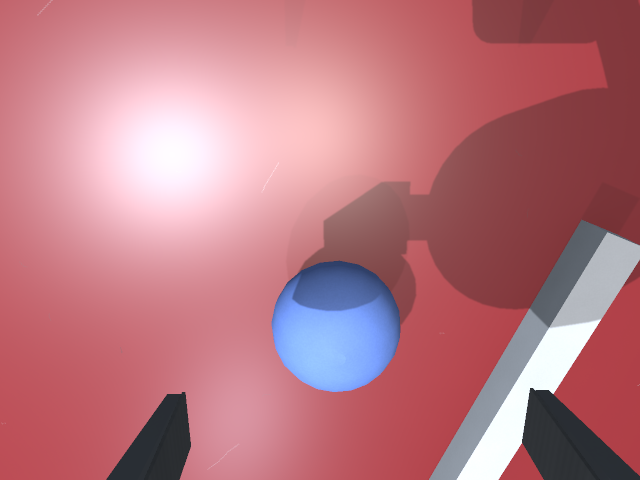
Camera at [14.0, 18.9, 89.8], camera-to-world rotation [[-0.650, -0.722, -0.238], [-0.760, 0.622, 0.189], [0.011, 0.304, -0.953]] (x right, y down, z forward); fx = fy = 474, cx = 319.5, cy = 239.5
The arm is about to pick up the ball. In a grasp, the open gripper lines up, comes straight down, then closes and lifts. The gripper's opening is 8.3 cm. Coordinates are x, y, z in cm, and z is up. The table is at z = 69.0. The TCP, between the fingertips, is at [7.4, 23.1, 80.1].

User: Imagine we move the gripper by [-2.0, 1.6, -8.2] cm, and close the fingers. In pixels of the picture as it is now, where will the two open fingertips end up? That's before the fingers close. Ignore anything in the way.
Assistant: [245, 342] and [439, 340]

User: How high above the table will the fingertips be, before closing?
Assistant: 2.9 cm

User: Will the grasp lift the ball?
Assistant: Yes
